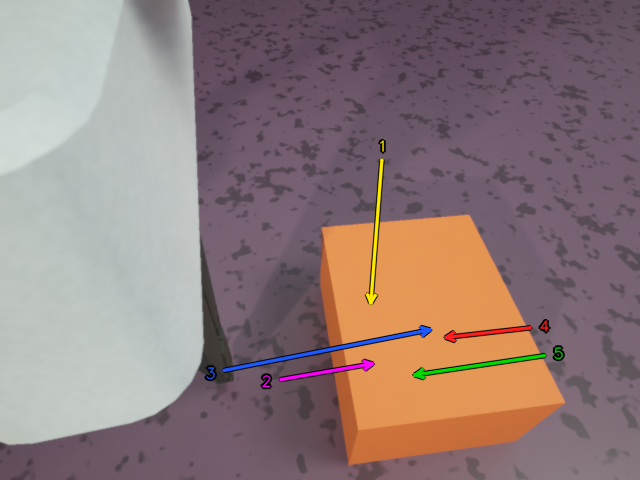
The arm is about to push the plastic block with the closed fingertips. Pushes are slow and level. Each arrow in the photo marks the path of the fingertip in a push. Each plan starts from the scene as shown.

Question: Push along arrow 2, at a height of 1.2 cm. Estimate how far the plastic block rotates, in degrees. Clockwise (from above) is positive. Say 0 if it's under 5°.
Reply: -7

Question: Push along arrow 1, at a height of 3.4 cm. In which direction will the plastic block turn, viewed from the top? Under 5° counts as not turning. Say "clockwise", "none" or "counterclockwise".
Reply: counterclockwise

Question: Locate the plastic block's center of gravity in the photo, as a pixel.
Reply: (414, 329)
